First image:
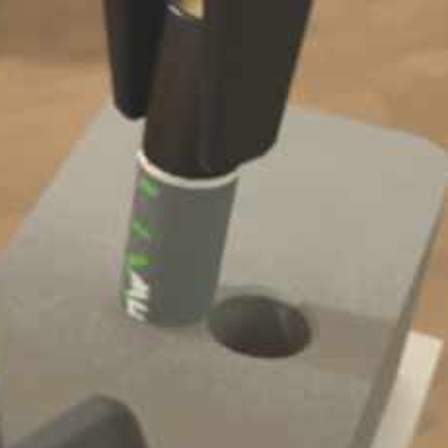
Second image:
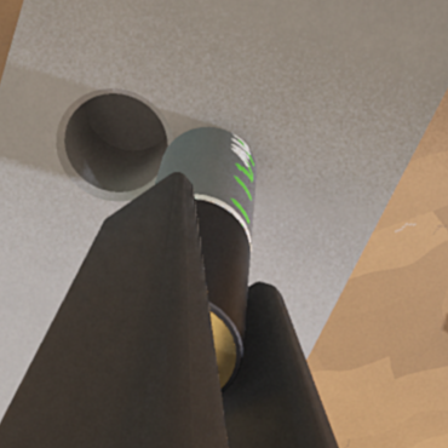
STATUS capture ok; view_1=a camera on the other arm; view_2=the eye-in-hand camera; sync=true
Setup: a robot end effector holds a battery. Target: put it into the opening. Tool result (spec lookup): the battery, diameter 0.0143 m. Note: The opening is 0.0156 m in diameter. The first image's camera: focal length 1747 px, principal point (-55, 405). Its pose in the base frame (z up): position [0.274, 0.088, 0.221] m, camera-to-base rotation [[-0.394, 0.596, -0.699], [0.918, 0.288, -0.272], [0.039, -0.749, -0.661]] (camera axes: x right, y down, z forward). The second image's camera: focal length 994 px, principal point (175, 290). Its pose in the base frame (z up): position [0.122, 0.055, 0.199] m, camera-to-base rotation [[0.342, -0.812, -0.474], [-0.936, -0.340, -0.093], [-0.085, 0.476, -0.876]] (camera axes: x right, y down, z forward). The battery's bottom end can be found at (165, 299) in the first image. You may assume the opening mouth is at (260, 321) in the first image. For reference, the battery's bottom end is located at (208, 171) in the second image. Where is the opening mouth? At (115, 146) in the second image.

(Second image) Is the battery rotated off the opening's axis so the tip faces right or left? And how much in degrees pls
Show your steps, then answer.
Tip at (208, 171)
10 mm back along its center line: (203, 199)
If it were straight, that would be at (204, 198)
The difference has a component of 0.9 px left
At about 7.15 px/mm, that's 0.9 / 7.15 = 0.1 mm
Its tail end leans asin(0.1 / 10) = 1° that way, so its tip points right
Answer: Right, 1°

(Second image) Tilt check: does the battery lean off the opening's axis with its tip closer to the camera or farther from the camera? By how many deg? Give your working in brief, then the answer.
Tip at (208, 171)
10 mm back along its center line: (203, 199)
If it were straight, that would be at (204, 198)
The difference has a component of 1.0 px farther from the camera
At about 6.61 px/mm, that's 1.0 / 6.61 = 0.2 mm
Its tail end leans asin(0.2 / 10) = 1° that way, so its tip points closer to the camera
Answer: Closer, 1°
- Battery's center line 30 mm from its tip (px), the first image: (195, 127)
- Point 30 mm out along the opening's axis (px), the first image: (294, 150)
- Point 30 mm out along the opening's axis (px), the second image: (81, 232)
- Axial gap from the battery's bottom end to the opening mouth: 0.3 mm
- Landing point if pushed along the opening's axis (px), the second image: (208, 171)
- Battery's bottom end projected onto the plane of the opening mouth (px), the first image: (165, 300)

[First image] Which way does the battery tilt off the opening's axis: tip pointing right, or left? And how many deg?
Left, 1°

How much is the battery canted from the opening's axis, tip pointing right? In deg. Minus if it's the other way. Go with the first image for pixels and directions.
-1
